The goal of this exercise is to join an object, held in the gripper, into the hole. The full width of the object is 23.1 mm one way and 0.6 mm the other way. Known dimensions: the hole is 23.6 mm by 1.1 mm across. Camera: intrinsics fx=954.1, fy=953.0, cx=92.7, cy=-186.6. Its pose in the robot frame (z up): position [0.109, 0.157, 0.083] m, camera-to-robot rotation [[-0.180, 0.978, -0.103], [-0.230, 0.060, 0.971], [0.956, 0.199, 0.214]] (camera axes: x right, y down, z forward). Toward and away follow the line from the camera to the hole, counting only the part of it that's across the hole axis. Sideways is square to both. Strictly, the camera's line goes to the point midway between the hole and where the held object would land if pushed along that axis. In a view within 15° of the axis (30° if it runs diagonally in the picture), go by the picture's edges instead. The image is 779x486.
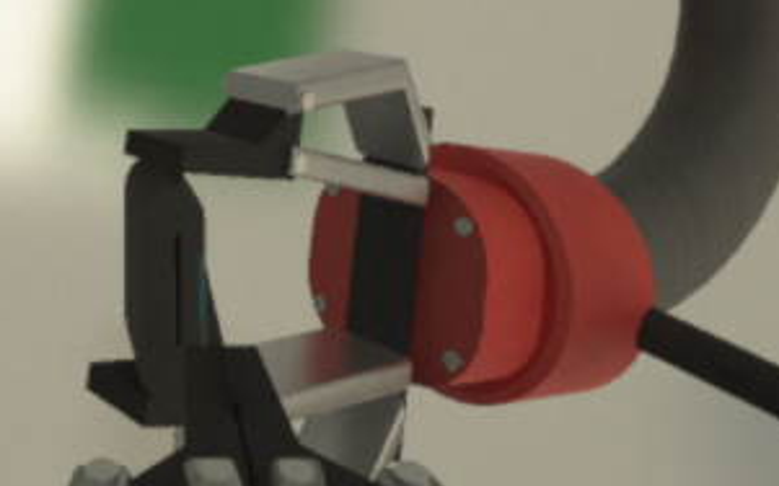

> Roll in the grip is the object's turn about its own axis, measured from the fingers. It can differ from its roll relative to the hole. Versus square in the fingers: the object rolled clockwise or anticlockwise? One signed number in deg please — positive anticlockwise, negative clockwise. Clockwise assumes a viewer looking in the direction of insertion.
0

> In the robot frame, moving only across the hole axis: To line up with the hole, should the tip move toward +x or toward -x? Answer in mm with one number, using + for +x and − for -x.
1.2

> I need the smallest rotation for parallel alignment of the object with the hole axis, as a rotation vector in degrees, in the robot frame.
[-6, 0, -1]

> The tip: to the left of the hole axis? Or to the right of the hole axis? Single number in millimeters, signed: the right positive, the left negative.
2.9

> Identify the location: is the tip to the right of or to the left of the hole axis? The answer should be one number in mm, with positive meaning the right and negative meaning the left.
2.9

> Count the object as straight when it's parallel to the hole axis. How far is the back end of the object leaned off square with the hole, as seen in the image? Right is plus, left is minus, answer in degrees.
-6°
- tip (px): (202, 311)
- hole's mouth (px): (178, 289)
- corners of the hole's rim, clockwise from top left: (175, 234), (180, 234), (180, 345), (175, 345)
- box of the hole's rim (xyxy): [175, 234, 180, 345]
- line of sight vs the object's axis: 23°
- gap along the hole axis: 13.0 mm
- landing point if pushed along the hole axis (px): (190, 285)
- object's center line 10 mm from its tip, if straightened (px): (212, 332)
